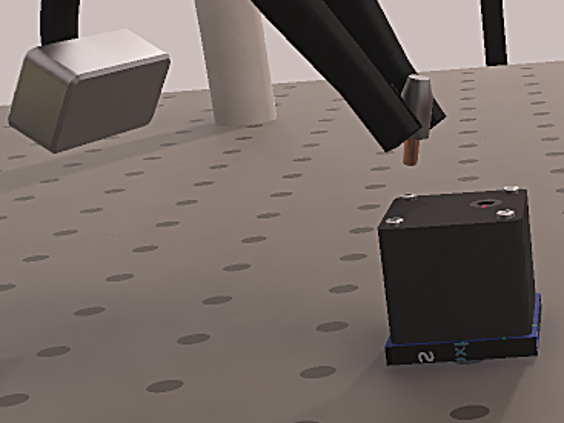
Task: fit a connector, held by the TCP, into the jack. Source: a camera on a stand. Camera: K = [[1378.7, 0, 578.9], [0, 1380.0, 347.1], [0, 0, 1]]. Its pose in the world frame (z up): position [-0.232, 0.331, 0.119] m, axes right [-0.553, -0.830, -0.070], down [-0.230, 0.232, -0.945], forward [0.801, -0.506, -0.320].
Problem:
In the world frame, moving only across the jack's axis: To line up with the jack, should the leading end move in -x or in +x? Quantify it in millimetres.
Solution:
42.7 mm -x

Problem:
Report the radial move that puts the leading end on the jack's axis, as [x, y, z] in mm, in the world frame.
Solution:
[-42.7, -6.5, 0.0]

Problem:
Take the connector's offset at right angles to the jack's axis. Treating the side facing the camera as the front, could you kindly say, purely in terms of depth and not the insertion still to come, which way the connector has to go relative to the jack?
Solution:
Toward the front

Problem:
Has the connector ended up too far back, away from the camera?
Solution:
Yes

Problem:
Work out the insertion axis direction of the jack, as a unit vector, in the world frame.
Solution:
[0.00, 0.00, -1.00]

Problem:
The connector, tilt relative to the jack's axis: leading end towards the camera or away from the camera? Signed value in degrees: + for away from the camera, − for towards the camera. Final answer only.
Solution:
5

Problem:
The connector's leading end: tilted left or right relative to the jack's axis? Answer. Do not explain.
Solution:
Left

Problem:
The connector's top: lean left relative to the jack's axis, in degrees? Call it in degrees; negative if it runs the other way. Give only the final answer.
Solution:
-12

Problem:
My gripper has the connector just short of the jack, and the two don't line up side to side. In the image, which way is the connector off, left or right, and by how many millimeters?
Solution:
Left, 25.4 mm

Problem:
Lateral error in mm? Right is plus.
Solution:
-25.4 mm
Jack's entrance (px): (485,203)
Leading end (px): (409,164)
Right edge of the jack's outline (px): (494,202)
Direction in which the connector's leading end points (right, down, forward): [-0.15, 0.92, 0.37]
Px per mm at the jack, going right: 2.9
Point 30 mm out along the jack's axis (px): (477,116)
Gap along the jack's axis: 9.2 mm
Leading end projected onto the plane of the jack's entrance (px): (412,189)
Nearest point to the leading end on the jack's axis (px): (483,176)
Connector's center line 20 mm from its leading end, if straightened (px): (403,109)
